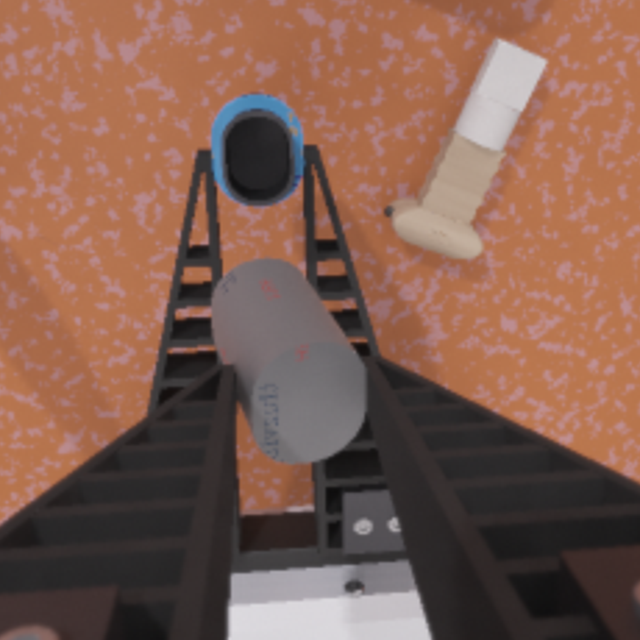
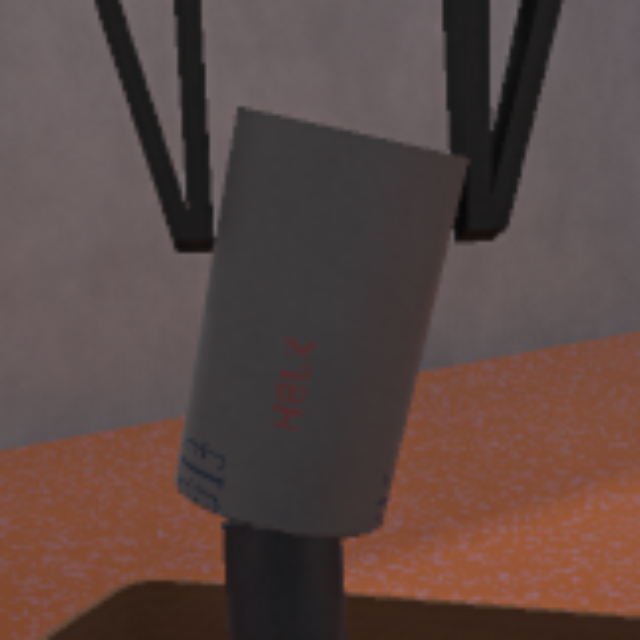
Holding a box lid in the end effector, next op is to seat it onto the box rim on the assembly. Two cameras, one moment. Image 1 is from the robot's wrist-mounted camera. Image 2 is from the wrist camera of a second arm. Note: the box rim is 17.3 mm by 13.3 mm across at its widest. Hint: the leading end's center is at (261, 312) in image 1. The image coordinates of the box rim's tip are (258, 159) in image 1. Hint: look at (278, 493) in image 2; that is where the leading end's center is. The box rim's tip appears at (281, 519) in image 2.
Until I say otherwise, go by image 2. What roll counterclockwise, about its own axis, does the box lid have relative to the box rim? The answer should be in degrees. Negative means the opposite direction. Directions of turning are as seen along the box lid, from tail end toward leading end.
0

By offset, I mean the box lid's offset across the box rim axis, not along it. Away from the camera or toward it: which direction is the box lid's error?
Toward the camera.

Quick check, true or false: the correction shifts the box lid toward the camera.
False

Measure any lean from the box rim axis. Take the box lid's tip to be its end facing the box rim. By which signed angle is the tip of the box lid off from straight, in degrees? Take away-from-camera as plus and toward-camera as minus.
+15°

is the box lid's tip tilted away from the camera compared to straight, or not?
yes

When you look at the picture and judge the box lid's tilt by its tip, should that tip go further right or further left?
The tip should go further right.
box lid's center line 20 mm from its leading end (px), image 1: (290, 368)
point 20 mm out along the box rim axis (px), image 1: (258, 168)
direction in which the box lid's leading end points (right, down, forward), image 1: [-0.32, -0.46, 0.83]
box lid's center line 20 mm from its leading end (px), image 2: (324, 269)
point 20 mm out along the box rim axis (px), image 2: (271, 339)
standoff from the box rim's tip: 3.9 mm
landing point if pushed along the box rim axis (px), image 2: (281, 536)
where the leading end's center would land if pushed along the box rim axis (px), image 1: (260, 307)
